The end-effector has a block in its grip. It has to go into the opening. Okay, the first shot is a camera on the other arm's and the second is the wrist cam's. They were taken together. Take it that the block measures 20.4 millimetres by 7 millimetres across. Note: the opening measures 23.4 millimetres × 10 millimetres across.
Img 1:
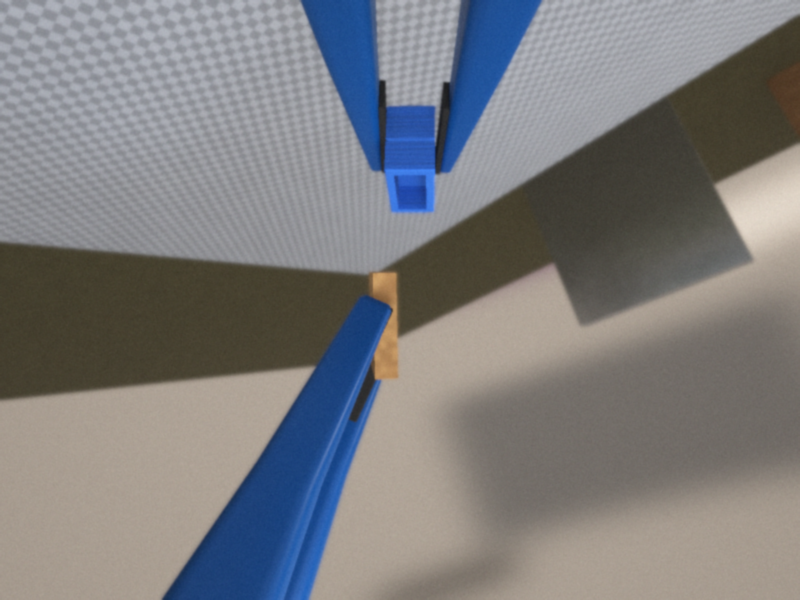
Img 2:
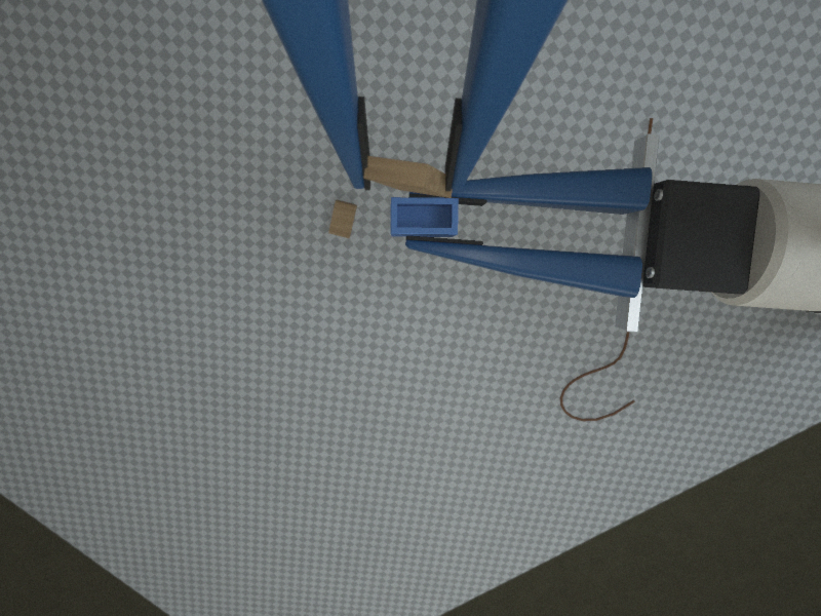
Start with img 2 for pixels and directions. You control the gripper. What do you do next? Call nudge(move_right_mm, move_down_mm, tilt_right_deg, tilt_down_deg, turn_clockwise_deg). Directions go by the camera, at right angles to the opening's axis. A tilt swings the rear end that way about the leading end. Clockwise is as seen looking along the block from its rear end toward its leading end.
nudge(0.6, 8.9, 21, -1, -10)

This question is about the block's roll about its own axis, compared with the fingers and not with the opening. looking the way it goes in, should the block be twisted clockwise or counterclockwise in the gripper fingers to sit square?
counterclockwise

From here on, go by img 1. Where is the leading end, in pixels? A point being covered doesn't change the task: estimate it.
(381, 271)

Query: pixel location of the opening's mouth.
(411, 193)

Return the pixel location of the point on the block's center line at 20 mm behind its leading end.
(383, 334)

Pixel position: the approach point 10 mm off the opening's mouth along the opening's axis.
(410, 221)

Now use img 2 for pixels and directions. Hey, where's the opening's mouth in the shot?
(424, 215)

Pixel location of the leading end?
(426, 184)

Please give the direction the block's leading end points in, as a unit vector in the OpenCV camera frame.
[0.34, -0.10, 0.94]

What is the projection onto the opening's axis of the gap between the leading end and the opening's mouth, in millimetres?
27.3 mm

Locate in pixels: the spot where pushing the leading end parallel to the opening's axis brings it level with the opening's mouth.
(423, 194)

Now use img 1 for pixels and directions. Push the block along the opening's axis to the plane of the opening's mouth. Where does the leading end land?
(384, 194)

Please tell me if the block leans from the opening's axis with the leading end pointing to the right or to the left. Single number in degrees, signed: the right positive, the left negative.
-3

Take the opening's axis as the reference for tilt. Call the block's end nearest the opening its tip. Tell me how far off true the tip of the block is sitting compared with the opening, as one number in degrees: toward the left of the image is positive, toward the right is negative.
3°

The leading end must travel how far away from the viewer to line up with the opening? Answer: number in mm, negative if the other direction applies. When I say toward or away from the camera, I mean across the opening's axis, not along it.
-1.3
